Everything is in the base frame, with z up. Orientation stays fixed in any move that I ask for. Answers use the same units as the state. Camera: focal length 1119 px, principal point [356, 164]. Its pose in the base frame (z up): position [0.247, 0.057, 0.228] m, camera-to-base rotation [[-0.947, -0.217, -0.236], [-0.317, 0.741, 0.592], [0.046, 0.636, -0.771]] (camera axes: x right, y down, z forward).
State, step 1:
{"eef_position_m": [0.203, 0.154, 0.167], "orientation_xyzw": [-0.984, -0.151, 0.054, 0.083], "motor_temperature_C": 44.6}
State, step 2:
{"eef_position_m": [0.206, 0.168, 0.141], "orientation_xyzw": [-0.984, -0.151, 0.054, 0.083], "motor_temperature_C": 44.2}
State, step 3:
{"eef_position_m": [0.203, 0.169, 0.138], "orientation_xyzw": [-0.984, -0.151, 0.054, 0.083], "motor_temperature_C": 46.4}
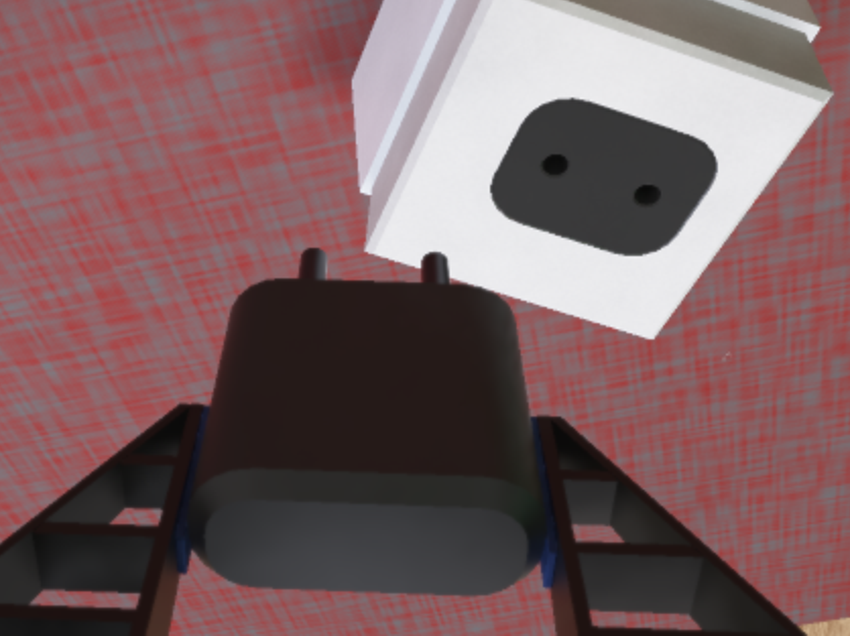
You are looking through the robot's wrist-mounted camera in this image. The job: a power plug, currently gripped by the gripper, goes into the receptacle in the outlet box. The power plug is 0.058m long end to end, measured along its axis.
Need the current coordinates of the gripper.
[0.203, 0.169, 0.138]
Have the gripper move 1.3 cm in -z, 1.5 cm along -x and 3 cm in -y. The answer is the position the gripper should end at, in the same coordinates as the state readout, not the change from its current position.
[0.188, 0.139, 0.125]
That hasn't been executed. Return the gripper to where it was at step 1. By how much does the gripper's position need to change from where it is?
[0.000, -0.015, 0.029]
